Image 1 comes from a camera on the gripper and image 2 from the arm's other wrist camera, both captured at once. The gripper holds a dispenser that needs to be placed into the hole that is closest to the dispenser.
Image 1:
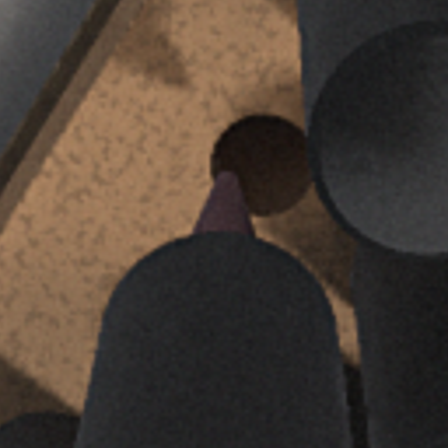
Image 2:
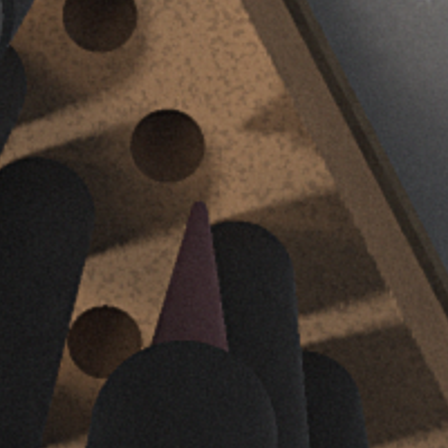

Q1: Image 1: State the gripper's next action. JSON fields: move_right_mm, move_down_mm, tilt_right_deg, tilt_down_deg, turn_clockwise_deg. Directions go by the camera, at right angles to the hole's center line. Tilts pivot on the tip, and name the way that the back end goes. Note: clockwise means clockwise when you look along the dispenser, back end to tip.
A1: {"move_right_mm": 3.7, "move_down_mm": 4.7, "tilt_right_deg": 0, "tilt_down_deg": 0, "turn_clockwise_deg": 0}
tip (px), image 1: (226, 181)
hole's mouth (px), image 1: (262, 165)
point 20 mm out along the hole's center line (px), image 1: (261, 217)
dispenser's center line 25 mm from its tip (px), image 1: (222, 259)
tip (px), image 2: (199, 208)
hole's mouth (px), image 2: (167, 145)
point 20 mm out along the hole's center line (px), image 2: (159, 204)
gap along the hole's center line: 23.0 mm
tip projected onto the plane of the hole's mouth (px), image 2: (204, 140)
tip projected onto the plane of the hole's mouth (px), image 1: (230, 125)
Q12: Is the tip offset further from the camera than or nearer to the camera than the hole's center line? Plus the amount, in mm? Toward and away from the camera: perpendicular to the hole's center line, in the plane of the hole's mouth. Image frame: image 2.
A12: nearer, 1.5 mm
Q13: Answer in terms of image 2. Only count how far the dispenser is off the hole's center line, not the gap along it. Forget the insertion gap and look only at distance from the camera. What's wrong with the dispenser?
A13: Too close to the camera.
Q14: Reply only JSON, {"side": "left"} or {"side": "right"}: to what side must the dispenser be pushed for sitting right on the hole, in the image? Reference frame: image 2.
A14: {"side": "left"}
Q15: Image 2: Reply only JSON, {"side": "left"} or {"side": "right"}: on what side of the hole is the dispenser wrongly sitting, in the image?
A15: {"side": "right"}
